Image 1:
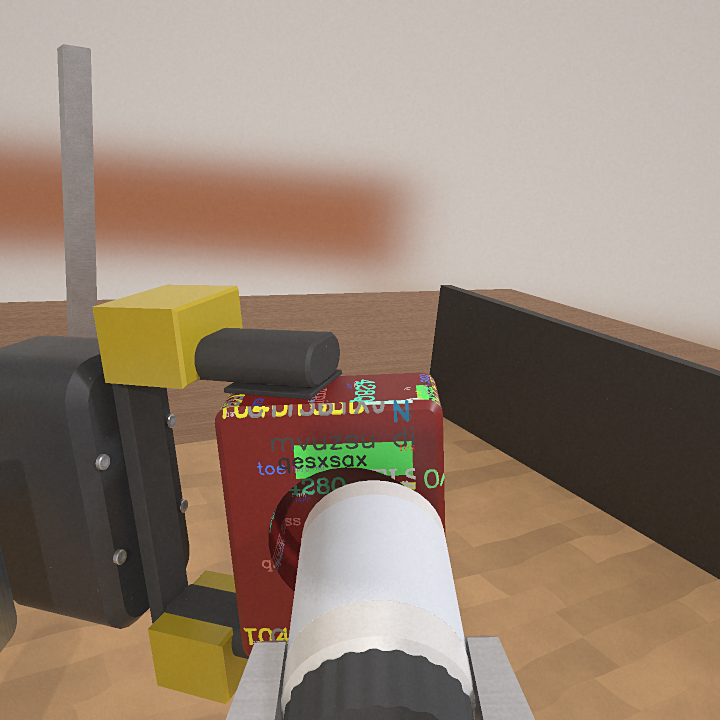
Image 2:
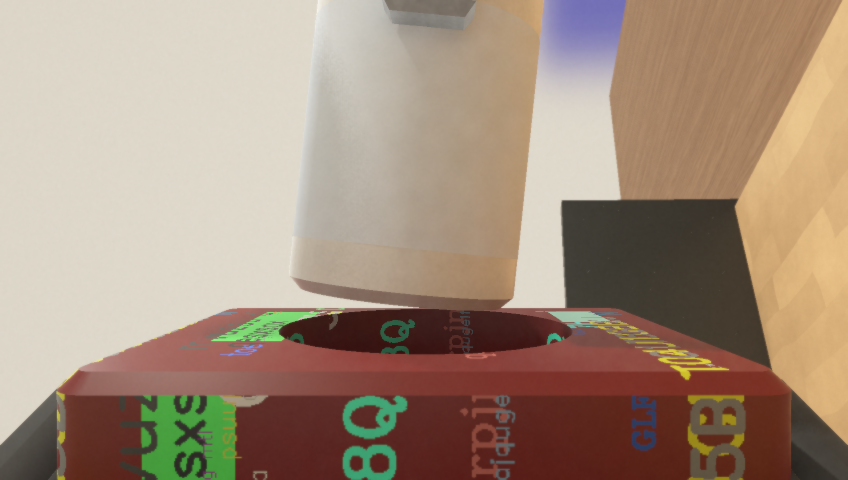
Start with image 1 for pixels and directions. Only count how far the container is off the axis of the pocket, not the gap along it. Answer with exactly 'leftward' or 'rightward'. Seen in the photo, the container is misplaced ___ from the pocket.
rightward
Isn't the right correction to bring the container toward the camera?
No
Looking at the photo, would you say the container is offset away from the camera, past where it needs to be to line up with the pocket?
No
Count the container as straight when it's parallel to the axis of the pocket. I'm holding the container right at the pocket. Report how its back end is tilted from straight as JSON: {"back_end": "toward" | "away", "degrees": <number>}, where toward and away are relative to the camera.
{"back_end": "away", "degrees": 6}
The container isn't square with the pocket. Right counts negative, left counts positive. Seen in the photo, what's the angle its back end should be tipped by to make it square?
2°
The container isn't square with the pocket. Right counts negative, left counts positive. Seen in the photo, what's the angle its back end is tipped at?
-2°
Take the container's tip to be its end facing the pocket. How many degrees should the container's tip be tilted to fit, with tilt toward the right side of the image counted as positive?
2°
